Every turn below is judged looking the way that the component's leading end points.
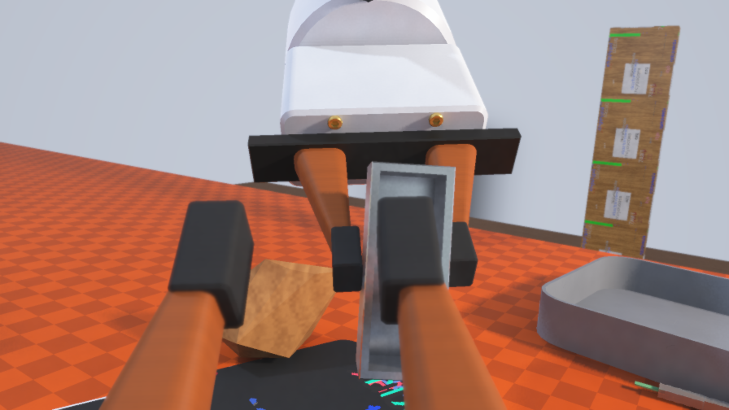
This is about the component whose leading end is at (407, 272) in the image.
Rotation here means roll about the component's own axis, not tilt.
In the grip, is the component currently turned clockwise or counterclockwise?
Counterclockwise

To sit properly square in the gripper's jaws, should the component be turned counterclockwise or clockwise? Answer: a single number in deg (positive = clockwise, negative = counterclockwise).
+6
